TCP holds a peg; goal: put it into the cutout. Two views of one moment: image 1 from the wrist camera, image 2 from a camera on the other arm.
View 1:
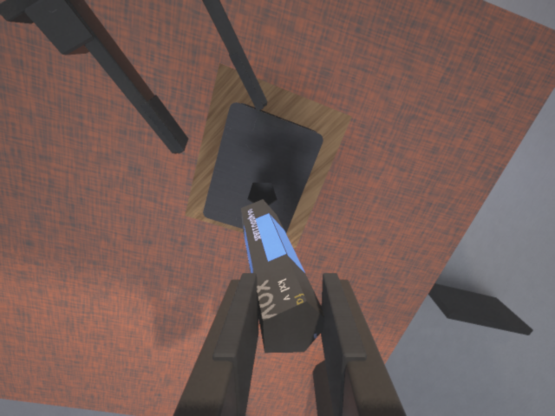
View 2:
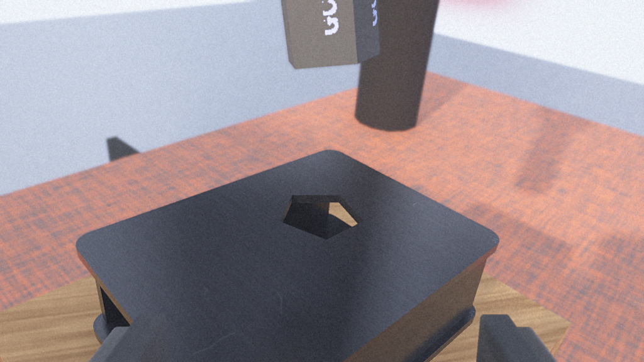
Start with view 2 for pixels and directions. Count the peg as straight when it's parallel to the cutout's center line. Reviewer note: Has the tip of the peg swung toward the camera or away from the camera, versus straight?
The tip has swung 7° toward the camera.
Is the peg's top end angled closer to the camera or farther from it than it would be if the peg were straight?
It's angled farther from the camera.
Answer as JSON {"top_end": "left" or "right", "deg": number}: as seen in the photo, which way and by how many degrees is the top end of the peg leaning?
{"top_end": "left", "deg": 11}
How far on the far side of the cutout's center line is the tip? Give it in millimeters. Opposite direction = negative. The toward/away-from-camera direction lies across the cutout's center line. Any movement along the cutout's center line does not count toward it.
-0.9
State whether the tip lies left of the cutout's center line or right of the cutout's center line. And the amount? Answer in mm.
left, 0.8 mm
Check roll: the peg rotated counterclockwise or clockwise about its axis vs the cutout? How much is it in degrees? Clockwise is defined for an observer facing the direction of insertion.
counterclockwise, 20°
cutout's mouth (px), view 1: (262, 194)
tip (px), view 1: (257, 217)
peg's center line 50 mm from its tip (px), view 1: (273, 266)
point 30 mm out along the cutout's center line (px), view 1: (259, 209)
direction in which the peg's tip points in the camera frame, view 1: [-0.25, -0.39, 0.88]
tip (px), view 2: (331, 59)
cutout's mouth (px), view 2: (320, 213)
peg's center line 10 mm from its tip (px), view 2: (327, 15)
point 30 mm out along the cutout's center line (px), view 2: (329, 115)
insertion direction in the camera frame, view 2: [-0.08, 0.86, 0.50]
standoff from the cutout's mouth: 44.4 mm
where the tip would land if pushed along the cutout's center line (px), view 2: (317, 214)
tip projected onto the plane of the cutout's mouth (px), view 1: (262, 193)
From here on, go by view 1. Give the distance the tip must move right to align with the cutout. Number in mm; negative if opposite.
-0.1
